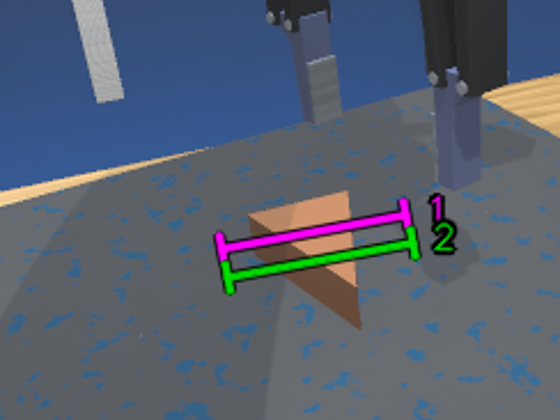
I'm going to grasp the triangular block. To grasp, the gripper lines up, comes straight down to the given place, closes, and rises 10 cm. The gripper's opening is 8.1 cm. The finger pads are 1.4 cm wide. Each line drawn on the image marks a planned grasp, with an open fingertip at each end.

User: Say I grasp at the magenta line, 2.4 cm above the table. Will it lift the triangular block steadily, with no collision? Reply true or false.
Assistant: false
